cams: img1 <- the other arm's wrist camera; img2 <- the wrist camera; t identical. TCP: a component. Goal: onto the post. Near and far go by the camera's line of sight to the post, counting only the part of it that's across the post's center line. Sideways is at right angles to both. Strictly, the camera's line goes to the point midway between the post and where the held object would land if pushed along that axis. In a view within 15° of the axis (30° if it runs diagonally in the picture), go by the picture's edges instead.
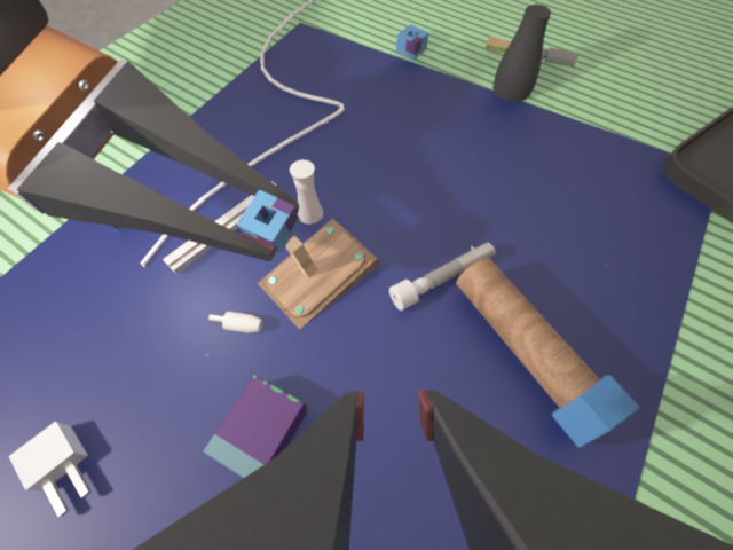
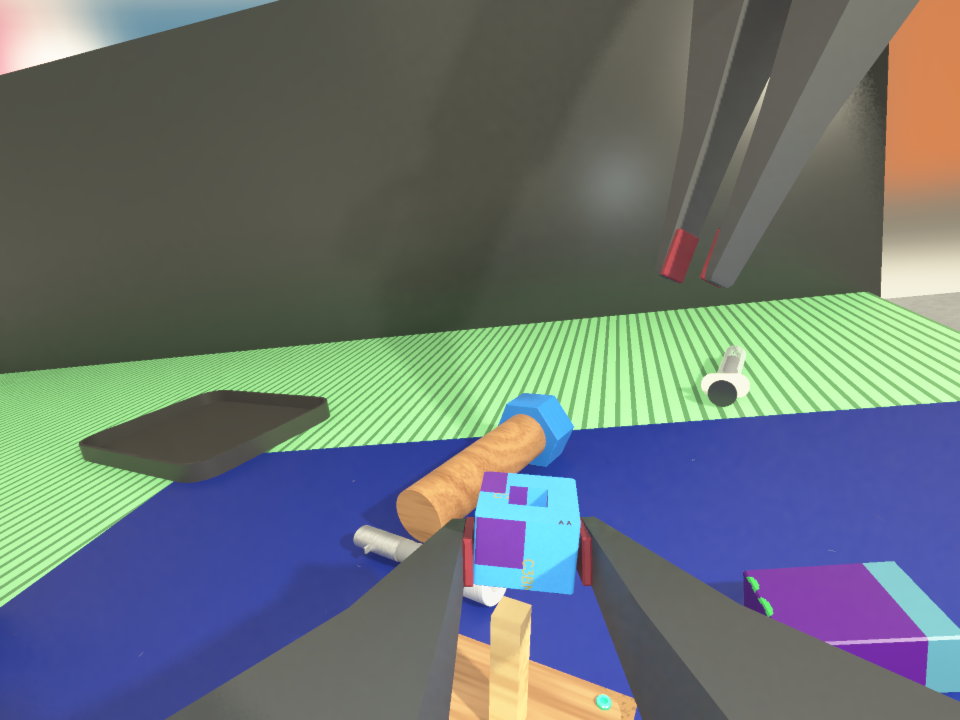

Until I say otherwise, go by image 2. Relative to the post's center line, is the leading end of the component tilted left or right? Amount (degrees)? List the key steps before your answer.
Leading end at (523, 560)
10 mm back along its center line: (526, 521)
If it were straight, that would be at (525, 523)
The difference has a component of 1.4 px right
At about 4.5 px/mm, that's 1.4 / 4.5 = 0.3 mm
Its back end leans asin(0.3 / 10) = 2° that way, so its leading end points left
Final answer: 2° left
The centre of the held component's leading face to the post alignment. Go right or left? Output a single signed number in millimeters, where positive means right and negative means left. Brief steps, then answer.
Leading end at (523, 560), post at (511, 610)
Gap along the axis ≈ 18.4 mm
Pushed straight on, it lands at (521, 625)
Its miss has a component of 10.3 px right
Scale that way ≈ 4.14 px/mm
Offset = 10.3 / 4.14 = 2.5 mm
Final answer: -2.5
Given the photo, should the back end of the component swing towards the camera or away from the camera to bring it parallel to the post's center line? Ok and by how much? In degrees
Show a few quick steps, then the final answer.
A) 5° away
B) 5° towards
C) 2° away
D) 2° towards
If it were straight, the component would be seen about 52° from end-on
It's seen about 57° from end-on
Its back end leans 57 - 52 = 5° away from the camera, so its leading end points towards the camera
Final answer: B
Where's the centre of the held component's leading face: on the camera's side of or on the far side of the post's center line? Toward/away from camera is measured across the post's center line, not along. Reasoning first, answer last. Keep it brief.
Image 2: leading end at (523, 560), post at (511, 610)
Image 1: leading end at (274, 229), post at (293, 244)
Let g be the gap along the axis, d the offset away from image 2's camera, and s the offset to the right in image 2
s ≈ 2.5 mm
In image 2 it looks 10.6 mm out along the axis: 0.74 g + 0.67 d - 0.01 s = 10.6
In image 1 it looks 11.9 mm out along the axis: 0.53 g - 0.72 d - 0.44 s = 11.9
Solving: g = 18.4 mm, d = -4.5 mm
Final answer: Camera's side
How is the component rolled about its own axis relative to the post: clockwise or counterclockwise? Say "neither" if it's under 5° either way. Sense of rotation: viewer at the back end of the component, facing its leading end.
Counterclockwise
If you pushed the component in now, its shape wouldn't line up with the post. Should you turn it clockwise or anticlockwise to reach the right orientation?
Turn it clockwise.
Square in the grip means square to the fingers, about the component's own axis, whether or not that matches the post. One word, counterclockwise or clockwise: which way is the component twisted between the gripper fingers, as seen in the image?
clockwise
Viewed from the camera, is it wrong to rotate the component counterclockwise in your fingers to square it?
No
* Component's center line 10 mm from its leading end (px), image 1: (269, 220)
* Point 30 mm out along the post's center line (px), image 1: (276, 217)
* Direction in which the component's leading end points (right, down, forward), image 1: [0.08, 0.34, 0.94]
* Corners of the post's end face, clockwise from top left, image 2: (503, 595), (531, 605), (520, 626), (490, 616)
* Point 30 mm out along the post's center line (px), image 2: (514, 505)
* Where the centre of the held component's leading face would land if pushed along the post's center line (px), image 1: (284, 245)
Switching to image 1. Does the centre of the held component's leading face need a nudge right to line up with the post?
Yes
